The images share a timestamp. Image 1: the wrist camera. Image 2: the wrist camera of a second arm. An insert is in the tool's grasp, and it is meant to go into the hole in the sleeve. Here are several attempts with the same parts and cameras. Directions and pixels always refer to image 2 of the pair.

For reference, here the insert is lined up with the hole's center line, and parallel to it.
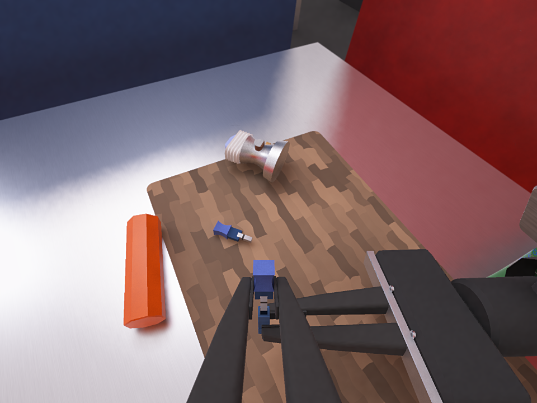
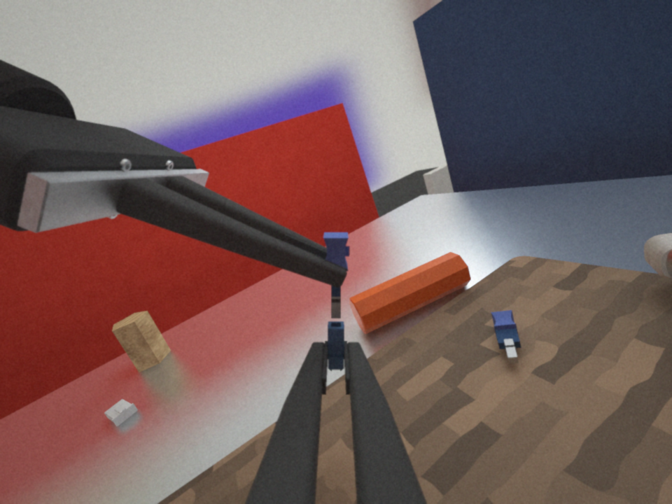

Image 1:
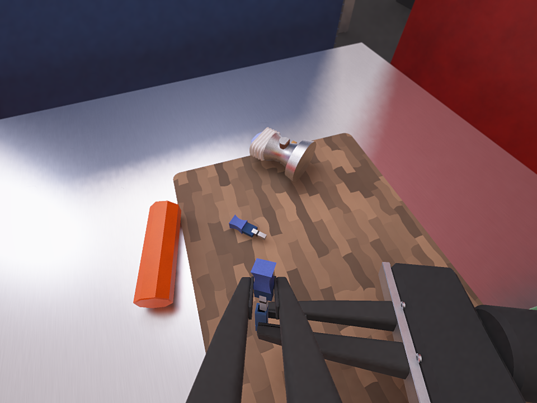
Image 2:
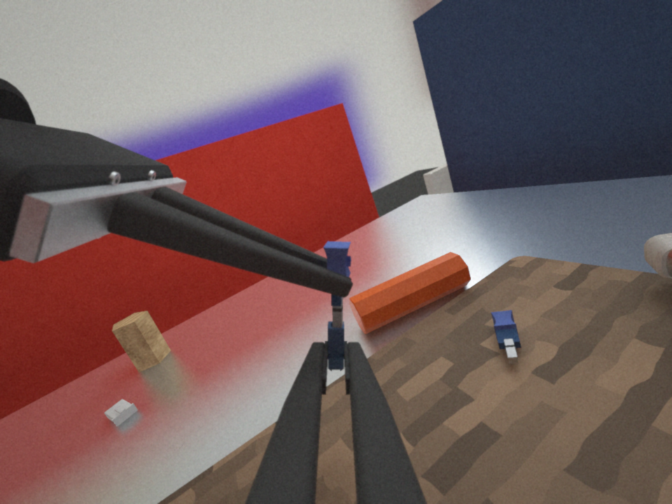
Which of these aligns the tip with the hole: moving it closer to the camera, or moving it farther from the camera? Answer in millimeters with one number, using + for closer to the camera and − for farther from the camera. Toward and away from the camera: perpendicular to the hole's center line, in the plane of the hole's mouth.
-1.3

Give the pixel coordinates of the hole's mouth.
(336, 324)

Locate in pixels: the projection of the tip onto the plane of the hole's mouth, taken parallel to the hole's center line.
(337, 325)
